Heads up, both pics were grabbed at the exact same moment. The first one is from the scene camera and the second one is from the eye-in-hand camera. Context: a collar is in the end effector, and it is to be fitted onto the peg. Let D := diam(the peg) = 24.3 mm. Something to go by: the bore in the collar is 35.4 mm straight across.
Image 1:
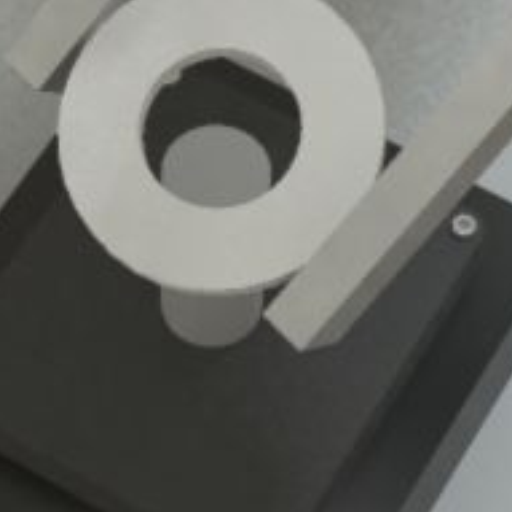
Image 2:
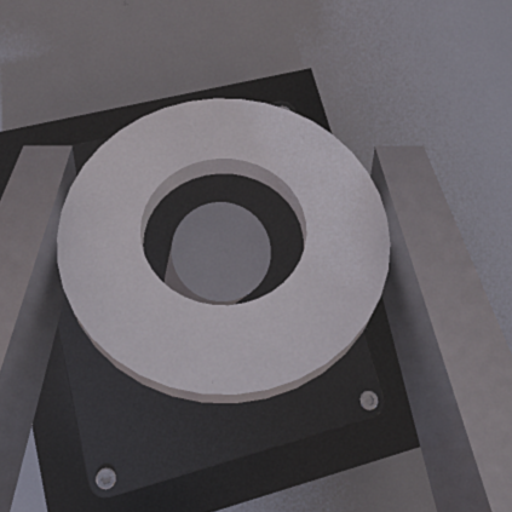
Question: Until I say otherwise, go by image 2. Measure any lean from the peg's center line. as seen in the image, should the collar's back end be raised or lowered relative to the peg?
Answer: it should be lowered.
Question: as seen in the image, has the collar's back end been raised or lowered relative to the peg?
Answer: it's been raised.
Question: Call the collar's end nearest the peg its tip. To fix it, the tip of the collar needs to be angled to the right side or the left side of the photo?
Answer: It needs to be angled to the left side.
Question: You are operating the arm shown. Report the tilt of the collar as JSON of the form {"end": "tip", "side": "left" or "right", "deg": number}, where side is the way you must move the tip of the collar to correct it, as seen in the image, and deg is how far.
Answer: {"end": "tip", "side": "left", "deg": 6}
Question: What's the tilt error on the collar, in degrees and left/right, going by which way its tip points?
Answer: 6° right
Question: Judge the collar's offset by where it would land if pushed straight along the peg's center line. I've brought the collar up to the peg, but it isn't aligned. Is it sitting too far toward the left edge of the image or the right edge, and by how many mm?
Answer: The left edge, 1.3 mm
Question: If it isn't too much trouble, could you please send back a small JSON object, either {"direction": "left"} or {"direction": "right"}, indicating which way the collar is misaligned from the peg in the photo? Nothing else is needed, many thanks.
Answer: {"direction": "left"}
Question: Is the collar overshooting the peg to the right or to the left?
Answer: left
